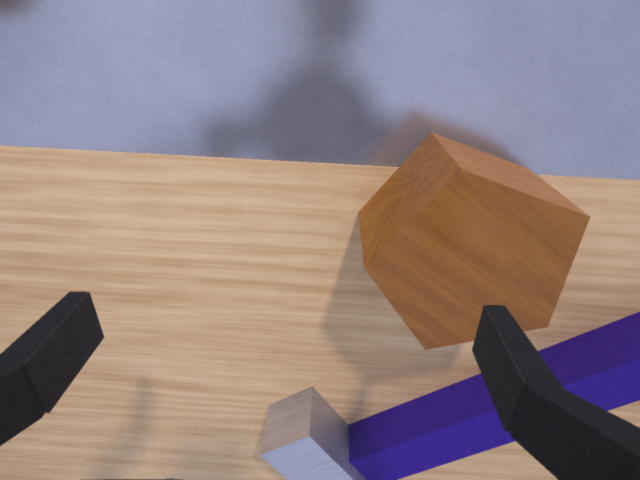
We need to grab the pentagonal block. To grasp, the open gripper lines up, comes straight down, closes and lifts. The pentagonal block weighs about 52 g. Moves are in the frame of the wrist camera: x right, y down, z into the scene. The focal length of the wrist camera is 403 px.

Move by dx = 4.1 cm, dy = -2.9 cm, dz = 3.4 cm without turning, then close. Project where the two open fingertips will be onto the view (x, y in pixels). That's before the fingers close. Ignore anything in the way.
(283, 204) and (566, 212)

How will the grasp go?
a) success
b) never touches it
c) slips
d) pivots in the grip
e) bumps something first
a
